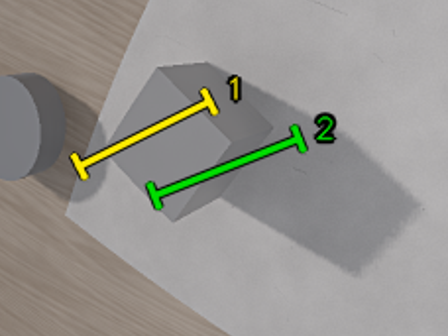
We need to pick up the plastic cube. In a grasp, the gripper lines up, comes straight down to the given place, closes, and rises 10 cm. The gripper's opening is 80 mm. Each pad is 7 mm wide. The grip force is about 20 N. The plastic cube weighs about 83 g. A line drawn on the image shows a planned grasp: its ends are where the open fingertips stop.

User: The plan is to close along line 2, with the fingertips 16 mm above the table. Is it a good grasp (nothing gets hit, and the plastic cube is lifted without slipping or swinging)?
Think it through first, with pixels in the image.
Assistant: Open fingertips: (154, 195) and (298, 138)
Way in: clear.
The fingers overlap it by 29 mm from their tips.
They meet a corner or a slope.
That's too steep for friction to hold.
Answer: No
